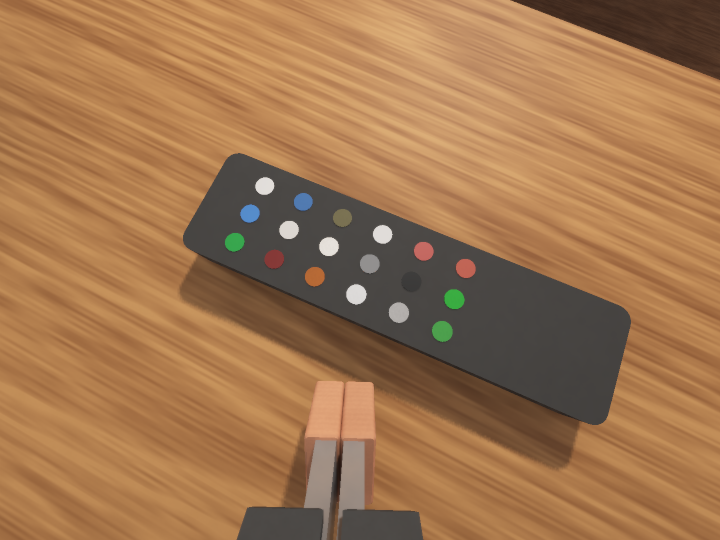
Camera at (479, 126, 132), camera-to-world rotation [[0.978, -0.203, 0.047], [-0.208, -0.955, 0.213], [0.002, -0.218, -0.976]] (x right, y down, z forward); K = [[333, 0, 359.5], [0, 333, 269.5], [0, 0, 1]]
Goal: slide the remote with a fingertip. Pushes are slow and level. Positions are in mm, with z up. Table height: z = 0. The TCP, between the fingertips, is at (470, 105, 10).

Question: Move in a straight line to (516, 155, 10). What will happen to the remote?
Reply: It slides, and turns counterclockwise by about 25° (seen from above).

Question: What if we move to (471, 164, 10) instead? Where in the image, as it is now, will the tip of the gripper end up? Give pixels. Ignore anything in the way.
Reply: (317, 248)
